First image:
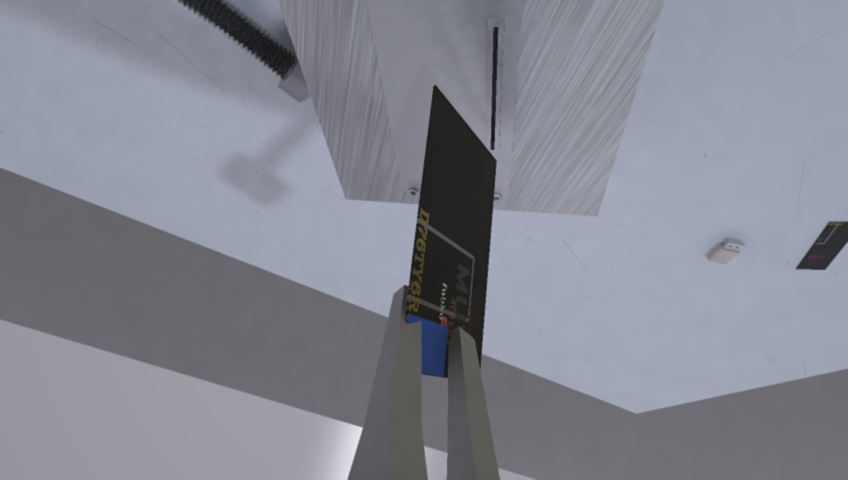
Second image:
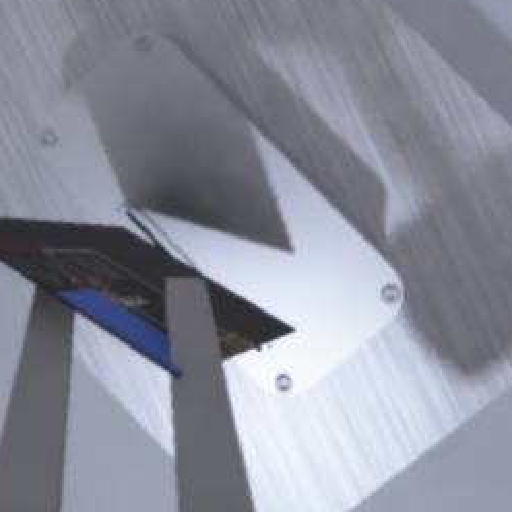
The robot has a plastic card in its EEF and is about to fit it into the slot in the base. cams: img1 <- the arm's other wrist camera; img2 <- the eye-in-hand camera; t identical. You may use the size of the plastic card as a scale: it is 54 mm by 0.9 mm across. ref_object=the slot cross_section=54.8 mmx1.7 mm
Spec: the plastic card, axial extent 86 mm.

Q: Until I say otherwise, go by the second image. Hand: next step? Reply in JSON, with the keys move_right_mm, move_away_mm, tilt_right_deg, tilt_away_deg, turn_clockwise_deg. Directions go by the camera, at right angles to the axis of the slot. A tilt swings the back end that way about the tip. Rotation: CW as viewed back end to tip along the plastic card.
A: {"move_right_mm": -2.5, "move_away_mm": 7.0, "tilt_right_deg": 17, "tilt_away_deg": 8, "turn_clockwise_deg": 20}
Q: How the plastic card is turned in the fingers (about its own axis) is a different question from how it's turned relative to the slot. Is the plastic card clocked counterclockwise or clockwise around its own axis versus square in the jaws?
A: clockwise
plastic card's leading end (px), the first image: (469, 127)
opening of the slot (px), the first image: (493, 95)
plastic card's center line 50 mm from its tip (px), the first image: (455, 263)
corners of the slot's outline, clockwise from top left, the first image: (493, 28), (498, 28), (494, 148), (490, 148)
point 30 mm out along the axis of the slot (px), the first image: (486, 153)
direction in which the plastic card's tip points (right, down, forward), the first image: [0.11, -0.95, 0.28]
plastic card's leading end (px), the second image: (205, 276)
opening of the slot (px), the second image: (193, 280)
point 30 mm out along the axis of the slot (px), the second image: (181, 313)
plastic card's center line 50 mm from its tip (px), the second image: (129, 282)
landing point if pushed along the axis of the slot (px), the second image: (209, 261)
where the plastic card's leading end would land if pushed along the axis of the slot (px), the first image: (473, 97)
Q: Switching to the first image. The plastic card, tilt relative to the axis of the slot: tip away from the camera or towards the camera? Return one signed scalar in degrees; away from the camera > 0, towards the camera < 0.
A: -19
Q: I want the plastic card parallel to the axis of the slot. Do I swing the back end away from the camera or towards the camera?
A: towards
